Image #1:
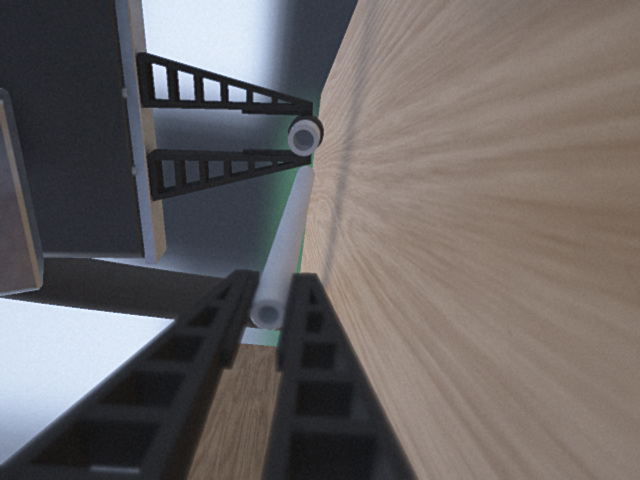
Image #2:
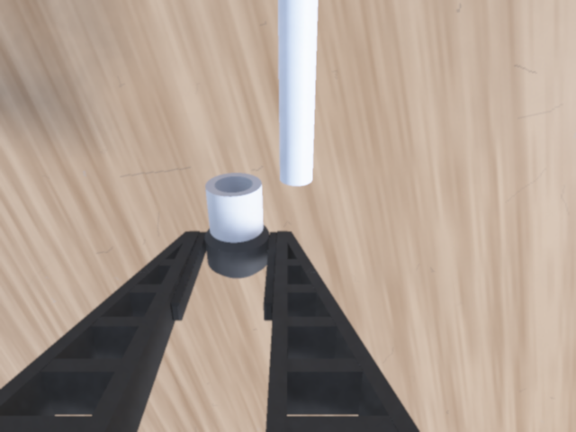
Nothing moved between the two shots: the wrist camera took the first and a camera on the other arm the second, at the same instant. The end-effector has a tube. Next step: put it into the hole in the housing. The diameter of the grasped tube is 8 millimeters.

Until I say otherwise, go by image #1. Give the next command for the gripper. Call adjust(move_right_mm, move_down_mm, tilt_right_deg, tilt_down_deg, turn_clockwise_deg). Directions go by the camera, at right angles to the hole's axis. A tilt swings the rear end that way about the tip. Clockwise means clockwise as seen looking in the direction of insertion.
adjust(-1.1, -15.3, 0, 0, 0)
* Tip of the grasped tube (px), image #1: [306, 174]
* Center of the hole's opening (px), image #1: [303, 140]
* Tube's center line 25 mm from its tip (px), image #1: [301, 190]
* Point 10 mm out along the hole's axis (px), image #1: [301, 144]
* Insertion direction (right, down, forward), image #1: [0.04, -0.38, 0.92]
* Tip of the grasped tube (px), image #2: [296, 178]
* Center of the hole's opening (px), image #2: [233, 184]
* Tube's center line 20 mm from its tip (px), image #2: [296, 97]
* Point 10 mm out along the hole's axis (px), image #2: [231, 145]
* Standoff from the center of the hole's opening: 0.7 mm
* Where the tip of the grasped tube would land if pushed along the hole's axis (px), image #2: [295, 181]
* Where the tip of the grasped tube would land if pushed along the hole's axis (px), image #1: [306, 174]
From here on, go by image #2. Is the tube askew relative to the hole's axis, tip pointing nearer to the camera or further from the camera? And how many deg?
0°
